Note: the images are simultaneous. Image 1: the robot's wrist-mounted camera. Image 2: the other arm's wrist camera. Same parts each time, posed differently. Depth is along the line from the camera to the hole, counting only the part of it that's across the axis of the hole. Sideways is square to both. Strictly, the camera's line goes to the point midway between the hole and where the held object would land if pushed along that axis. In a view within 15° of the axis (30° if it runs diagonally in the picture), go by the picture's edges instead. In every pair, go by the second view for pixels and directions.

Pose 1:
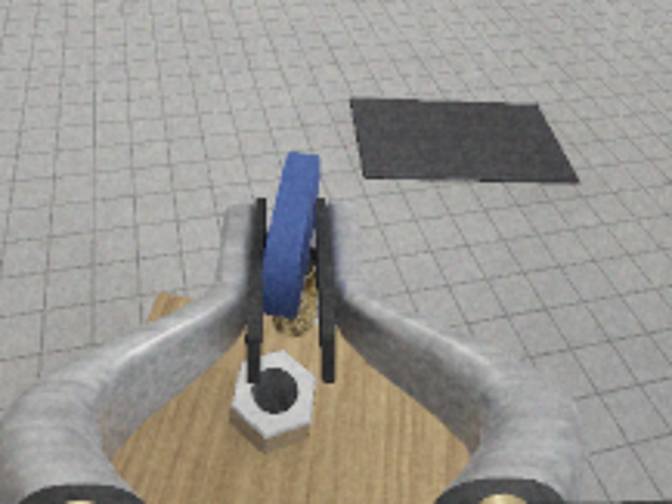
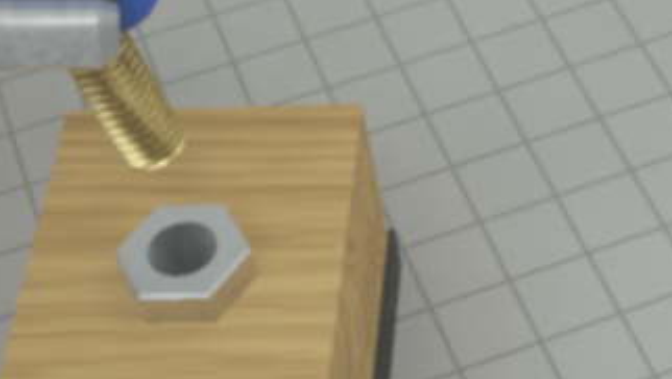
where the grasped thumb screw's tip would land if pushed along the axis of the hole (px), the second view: (190, 258)

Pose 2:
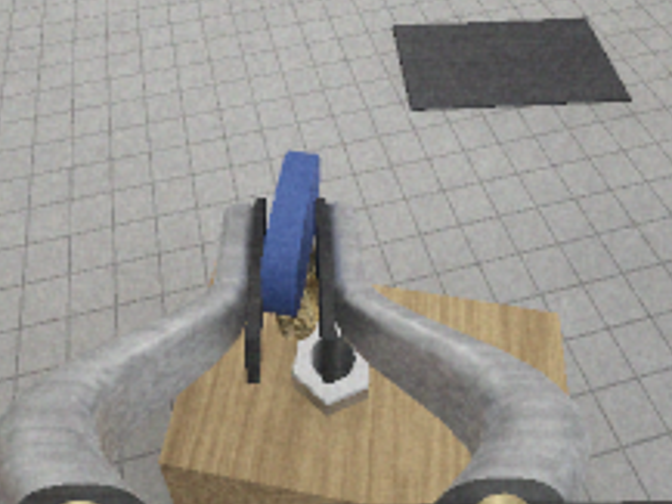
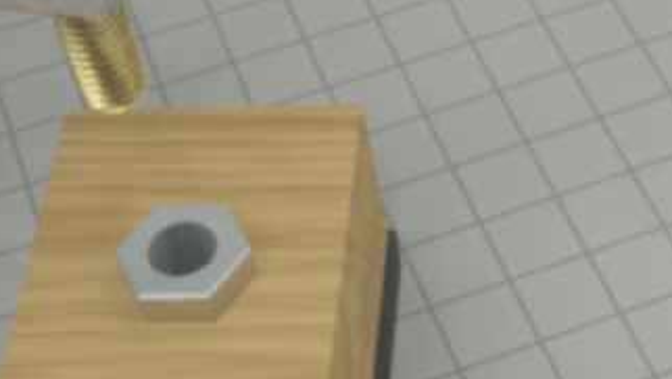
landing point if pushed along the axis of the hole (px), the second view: (155, 212)

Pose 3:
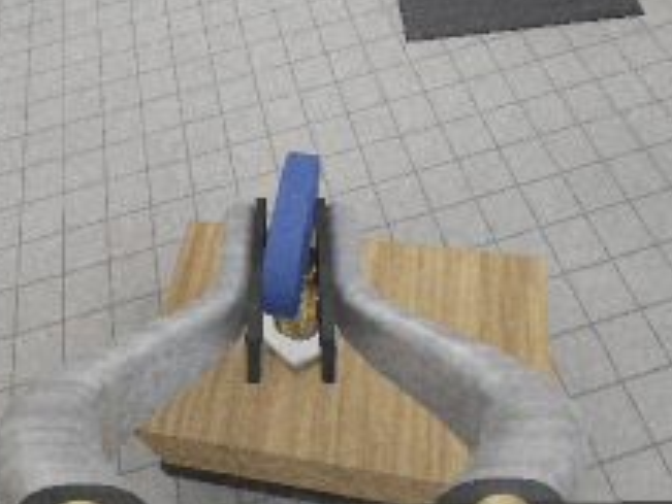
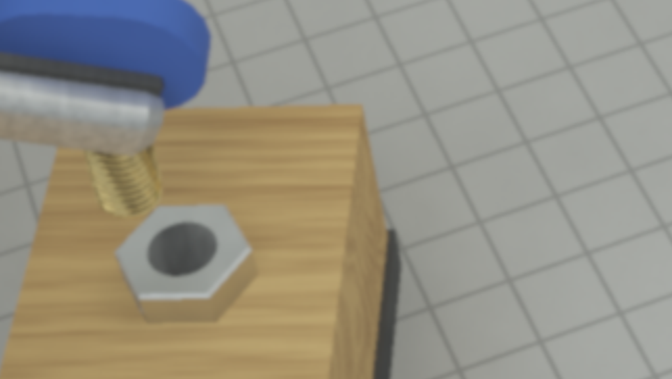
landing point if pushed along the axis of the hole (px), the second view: (150, 253)

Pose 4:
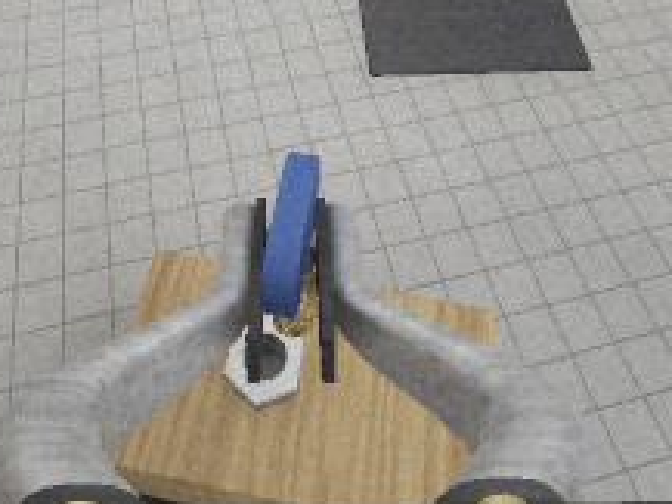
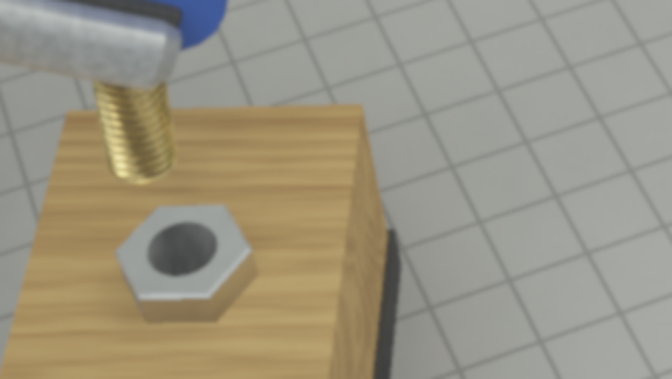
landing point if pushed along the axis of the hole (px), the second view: (182, 283)

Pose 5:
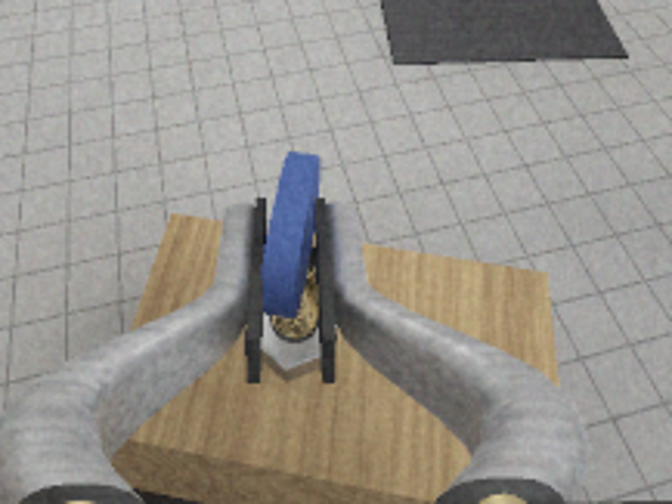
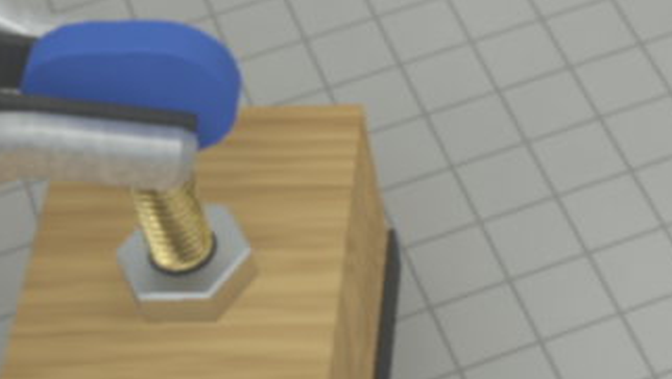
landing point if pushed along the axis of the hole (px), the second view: (182, 249)

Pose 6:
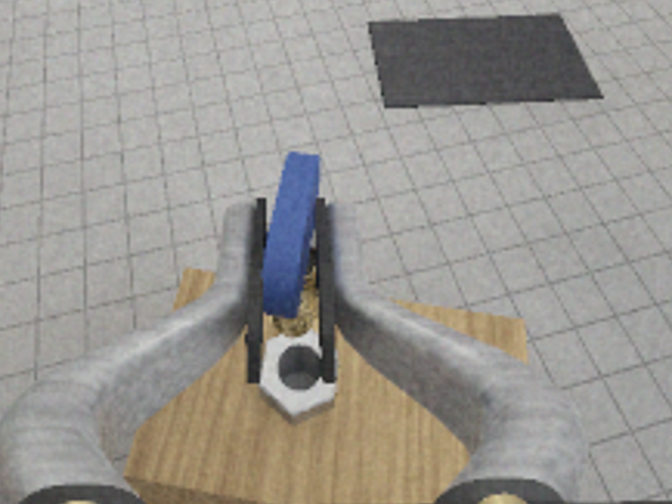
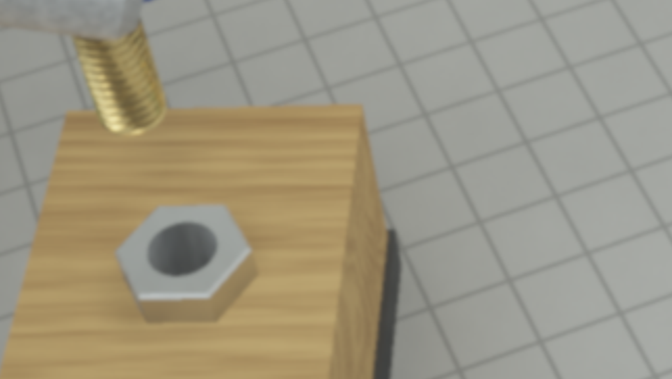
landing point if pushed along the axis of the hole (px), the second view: (175, 242)
